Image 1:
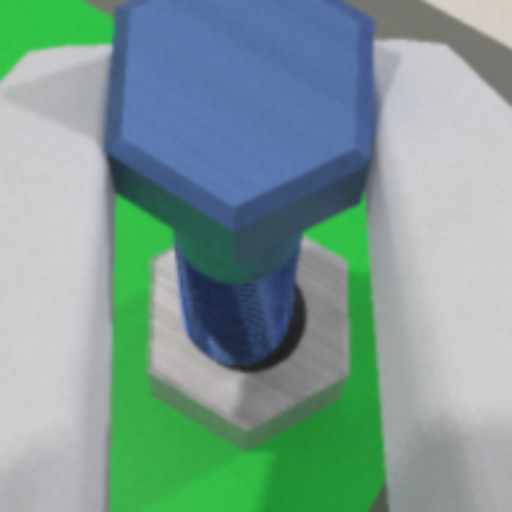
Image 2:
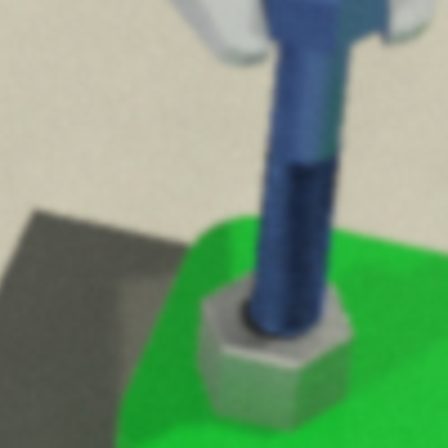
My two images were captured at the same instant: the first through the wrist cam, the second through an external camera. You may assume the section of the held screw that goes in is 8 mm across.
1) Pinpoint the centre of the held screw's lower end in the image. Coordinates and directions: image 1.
(235,313)
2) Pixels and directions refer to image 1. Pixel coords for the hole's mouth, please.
(248,314)
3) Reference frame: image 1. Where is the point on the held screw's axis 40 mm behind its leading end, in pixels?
(239,140)
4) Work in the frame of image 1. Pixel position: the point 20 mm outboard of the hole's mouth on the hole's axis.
(252,243)
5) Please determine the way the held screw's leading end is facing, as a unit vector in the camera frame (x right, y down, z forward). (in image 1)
[0.00, 0.32, 0.95]
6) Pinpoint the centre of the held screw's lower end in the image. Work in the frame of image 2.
(286,313)
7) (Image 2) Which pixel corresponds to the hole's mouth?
(278,314)
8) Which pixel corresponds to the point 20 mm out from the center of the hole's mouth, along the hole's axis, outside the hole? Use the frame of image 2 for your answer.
(292,174)
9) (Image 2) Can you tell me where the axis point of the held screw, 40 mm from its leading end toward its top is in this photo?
(316,25)
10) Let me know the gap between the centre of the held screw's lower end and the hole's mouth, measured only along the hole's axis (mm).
0.1 mm
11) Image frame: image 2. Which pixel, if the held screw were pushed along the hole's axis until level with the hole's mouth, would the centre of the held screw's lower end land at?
(286,314)
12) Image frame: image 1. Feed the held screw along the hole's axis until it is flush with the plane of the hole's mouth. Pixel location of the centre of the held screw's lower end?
(235,313)
